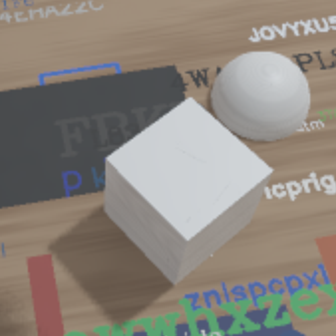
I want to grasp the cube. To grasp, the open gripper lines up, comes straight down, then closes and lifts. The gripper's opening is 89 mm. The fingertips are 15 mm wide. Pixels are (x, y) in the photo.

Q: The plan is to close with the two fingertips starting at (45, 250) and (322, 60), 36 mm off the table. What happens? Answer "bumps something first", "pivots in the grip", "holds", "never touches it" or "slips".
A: never touches it
